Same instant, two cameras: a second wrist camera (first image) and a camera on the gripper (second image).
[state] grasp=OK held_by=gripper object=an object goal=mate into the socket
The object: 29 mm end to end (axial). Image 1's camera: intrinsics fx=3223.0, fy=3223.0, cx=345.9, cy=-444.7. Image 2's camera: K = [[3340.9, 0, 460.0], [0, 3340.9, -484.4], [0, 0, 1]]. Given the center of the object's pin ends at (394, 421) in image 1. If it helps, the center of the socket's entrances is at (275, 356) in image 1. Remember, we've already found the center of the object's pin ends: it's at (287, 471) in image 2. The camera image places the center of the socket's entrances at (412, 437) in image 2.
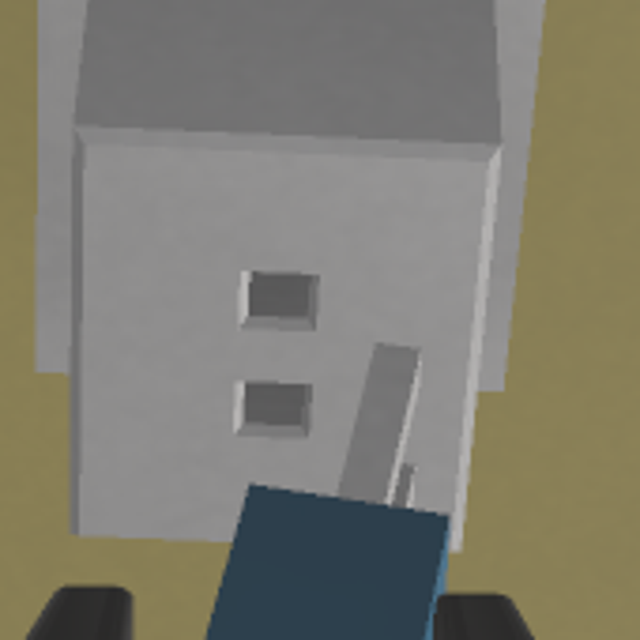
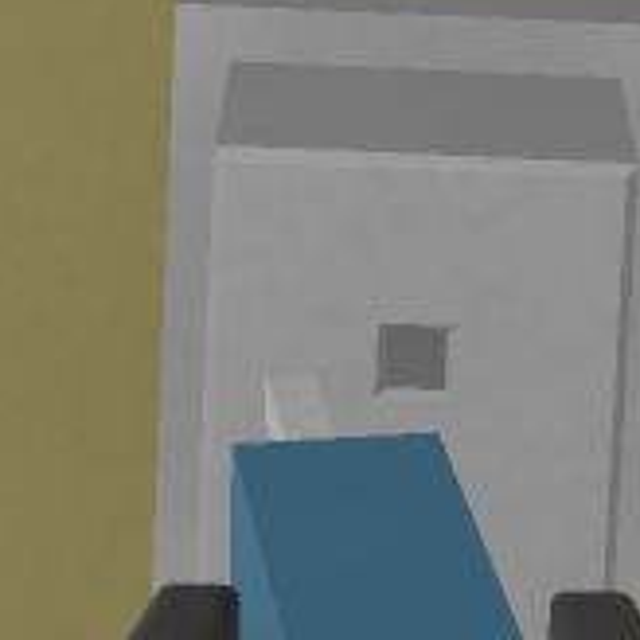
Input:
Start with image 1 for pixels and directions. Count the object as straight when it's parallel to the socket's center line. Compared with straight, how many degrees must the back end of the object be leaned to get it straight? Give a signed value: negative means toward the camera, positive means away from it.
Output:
+3°
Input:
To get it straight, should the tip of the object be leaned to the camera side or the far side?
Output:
Lean it 3° to the camera side.
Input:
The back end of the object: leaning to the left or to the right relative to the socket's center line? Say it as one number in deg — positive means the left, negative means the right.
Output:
10
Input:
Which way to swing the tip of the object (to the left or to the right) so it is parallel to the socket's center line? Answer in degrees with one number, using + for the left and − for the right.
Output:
10
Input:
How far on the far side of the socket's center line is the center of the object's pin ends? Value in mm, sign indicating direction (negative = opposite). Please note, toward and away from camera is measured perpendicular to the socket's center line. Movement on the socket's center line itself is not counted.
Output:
0.0
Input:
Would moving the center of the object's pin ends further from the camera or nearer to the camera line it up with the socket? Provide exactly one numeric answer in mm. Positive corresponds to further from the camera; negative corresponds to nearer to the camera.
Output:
0.0
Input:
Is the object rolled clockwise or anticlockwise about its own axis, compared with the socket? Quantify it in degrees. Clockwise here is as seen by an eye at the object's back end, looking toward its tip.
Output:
anticlockwise, 2°
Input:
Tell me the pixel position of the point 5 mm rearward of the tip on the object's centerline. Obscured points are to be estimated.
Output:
(368, 531)
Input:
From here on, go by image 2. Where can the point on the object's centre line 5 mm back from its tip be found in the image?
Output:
(310, 545)
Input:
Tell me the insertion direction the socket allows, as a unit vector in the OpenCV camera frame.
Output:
[-0.01, -0.12, 0.99]
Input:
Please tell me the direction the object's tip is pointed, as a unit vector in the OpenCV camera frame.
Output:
[-0.19, -0.18, 0.97]
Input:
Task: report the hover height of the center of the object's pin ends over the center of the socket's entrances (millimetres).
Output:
2.9 mm
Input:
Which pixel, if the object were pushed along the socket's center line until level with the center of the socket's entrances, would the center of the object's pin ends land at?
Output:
(291, 436)
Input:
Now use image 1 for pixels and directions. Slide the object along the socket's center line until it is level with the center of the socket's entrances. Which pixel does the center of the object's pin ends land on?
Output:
(394, 358)
